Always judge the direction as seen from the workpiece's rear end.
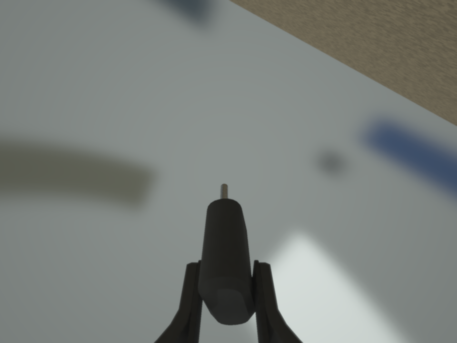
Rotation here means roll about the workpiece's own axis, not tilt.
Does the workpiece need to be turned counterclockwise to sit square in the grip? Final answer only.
No

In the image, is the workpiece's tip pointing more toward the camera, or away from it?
Away
